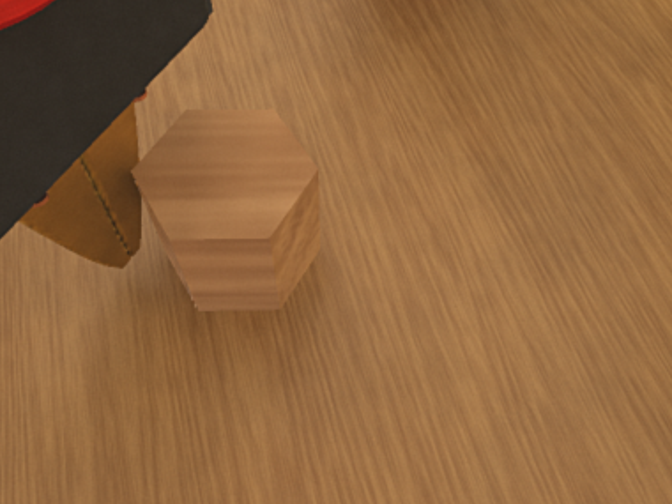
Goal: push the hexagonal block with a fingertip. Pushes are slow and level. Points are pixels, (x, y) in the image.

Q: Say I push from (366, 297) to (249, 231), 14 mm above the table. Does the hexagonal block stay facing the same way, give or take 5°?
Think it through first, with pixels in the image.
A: In the image, it goes mostly left.
The center of mass is at (234, 213). Projected to the push's height, it's at (237, 225).
The push's line passes through the center of mass.
Pushing left, through the center of mass, slides it with almost no turn.
Answer: Yes
